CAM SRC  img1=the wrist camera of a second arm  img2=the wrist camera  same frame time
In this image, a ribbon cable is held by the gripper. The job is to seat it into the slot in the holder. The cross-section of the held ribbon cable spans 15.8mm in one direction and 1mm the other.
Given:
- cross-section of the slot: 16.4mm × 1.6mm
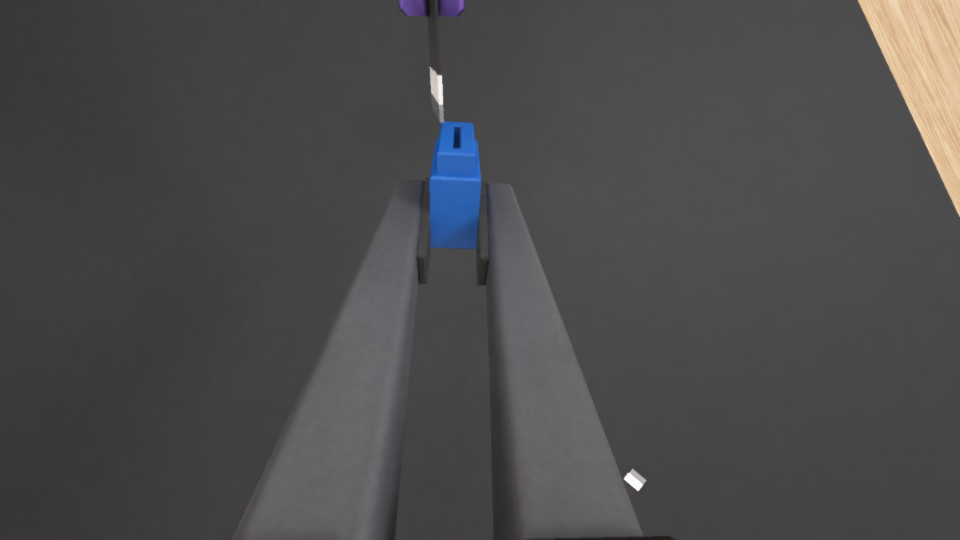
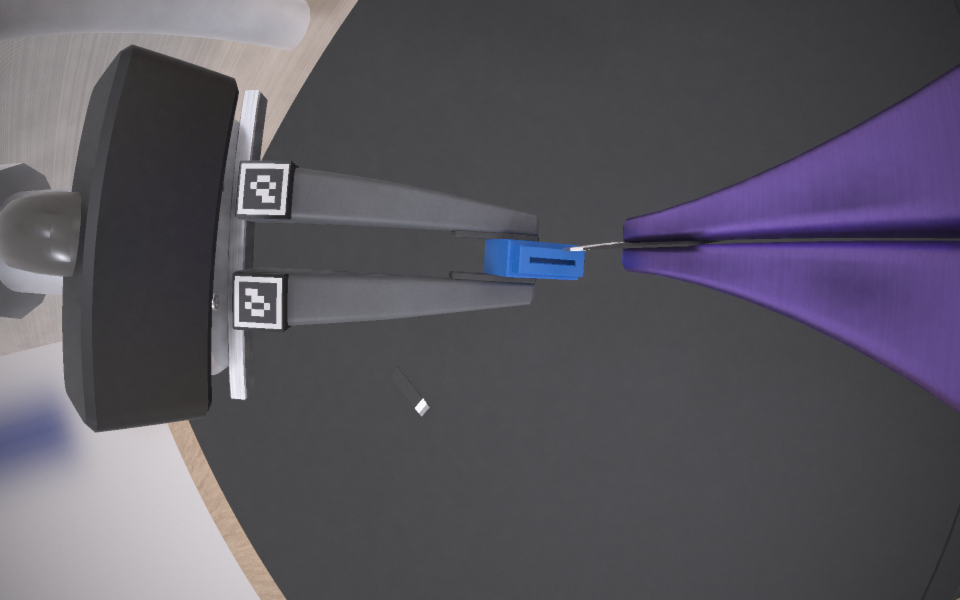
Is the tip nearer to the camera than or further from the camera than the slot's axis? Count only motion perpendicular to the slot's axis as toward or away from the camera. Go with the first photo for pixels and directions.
further
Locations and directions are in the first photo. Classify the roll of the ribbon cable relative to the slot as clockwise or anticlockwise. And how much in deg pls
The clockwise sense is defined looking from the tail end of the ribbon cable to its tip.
10 degrees anticlockwise
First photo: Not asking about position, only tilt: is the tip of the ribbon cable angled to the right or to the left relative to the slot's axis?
right
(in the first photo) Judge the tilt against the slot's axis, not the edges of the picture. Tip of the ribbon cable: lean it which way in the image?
Left
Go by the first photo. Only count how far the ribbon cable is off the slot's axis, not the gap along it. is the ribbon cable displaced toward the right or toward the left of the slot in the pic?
toward the left
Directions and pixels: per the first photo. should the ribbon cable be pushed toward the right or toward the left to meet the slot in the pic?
toward the right
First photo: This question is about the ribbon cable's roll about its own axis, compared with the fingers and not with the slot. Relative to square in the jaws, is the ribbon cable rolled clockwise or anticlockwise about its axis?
anticlockwise
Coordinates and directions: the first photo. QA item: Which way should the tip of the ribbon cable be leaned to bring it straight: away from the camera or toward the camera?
The tip should be leaned 3° away from the camera.
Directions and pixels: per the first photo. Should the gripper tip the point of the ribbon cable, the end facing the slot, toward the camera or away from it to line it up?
Away from it
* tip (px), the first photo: (437, 114)
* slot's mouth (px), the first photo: (456, 135)
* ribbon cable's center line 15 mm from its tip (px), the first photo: (434, 46)
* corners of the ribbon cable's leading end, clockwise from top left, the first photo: (432, 108), (435, 108), (443, 122), (439, 122)
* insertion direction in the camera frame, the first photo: [-0.07, 0.80, 0.60]
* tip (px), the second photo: (583, 247)
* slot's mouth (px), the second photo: (553, 261)
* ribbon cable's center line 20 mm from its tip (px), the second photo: (627, 245)
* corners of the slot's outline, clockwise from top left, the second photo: (530, 257), (576, 260), (575, 265), (530, 262)
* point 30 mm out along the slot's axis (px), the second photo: (616, 267)
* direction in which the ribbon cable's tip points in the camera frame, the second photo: [-0.42, -0.06, 0.90]
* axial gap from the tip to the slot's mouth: 2 mm
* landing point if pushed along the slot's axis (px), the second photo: (579, 247)
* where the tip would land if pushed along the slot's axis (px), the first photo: (437, 123)
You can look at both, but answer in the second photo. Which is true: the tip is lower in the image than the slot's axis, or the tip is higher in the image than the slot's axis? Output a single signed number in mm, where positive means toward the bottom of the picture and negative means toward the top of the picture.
-5
